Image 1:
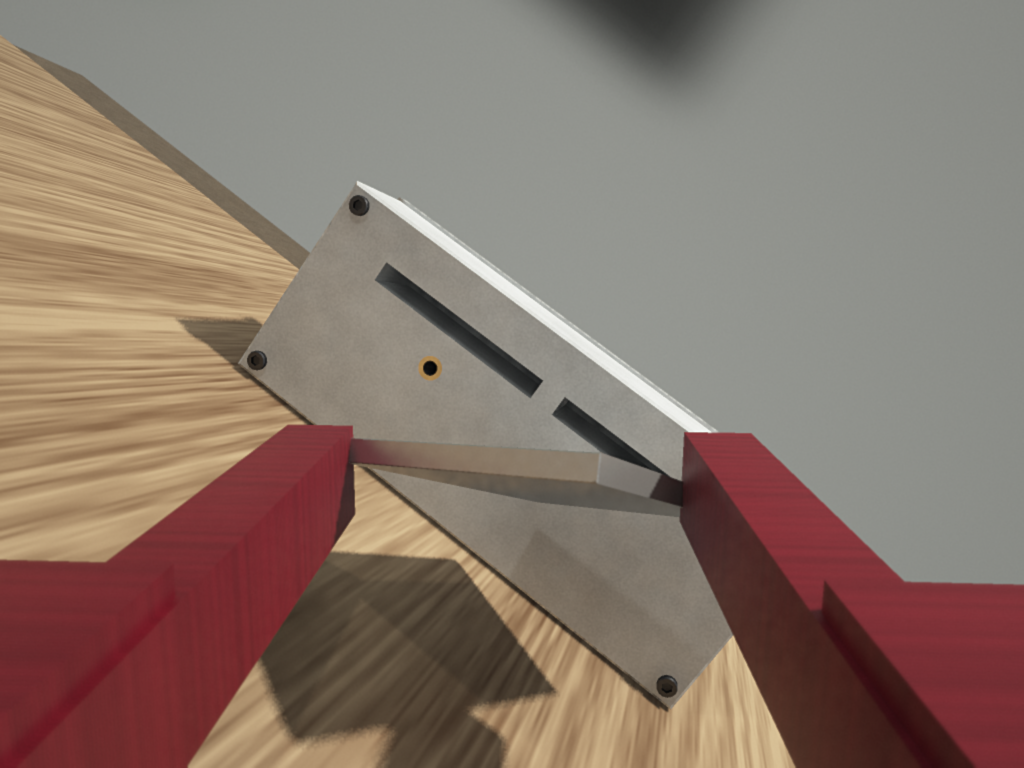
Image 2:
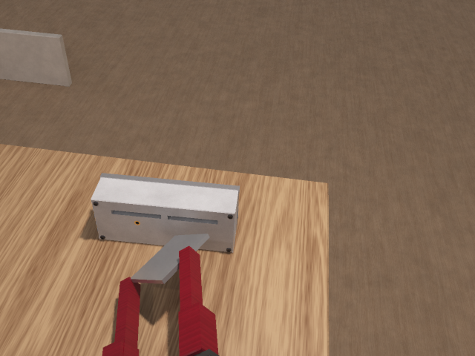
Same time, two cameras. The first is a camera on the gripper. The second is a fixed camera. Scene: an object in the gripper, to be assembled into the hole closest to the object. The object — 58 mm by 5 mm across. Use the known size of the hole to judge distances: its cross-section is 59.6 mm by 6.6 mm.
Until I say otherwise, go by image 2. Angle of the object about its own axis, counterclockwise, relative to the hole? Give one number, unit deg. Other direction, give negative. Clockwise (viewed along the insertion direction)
35
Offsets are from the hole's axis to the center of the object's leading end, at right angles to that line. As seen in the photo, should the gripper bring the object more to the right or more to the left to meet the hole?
It should bring it more to the left.
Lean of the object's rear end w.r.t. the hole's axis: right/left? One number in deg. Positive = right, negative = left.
-28
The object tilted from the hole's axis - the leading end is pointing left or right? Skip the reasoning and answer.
Right
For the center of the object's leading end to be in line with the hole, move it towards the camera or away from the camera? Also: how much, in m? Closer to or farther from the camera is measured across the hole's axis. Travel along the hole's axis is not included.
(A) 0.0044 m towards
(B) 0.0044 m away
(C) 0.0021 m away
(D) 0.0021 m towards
A
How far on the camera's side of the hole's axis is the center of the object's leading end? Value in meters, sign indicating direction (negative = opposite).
-0.0044
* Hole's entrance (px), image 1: (640, 468)
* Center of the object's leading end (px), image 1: (634, 502)
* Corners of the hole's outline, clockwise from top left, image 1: (564, 396), (733, 524), (718, 541), (551, 414)
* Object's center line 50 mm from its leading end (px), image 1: (536, 478)
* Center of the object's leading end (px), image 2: (192, 236)
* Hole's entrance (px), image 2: (192, 220)
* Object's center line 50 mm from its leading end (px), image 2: (163, 263)
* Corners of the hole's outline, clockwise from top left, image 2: (167, 215), (217, 220), (217, 224), (167, 219)
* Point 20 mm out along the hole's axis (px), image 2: (189, 232)
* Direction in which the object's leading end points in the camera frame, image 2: [0.55, -0.53, 0.65]
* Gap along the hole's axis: 0.0208 m
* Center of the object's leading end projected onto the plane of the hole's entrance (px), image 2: (194, 223)
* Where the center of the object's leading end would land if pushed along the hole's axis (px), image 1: (637, 487)
